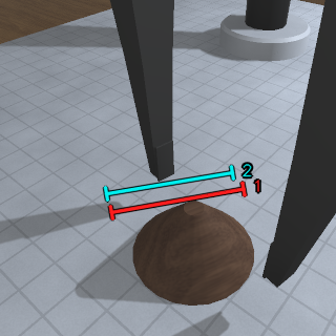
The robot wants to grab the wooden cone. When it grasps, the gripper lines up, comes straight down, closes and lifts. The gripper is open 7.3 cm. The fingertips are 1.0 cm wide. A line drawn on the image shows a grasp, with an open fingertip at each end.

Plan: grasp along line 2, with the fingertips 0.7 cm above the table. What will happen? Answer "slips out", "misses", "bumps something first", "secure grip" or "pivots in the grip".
misses
